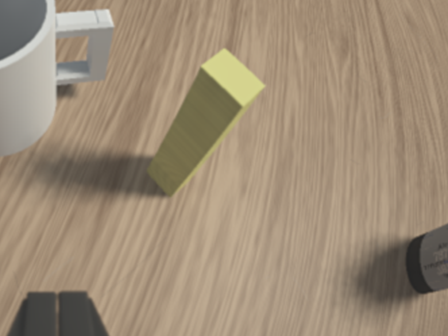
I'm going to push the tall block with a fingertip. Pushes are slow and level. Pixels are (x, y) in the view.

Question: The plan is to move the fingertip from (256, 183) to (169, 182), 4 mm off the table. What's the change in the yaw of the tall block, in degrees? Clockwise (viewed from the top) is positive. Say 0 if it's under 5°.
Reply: 36
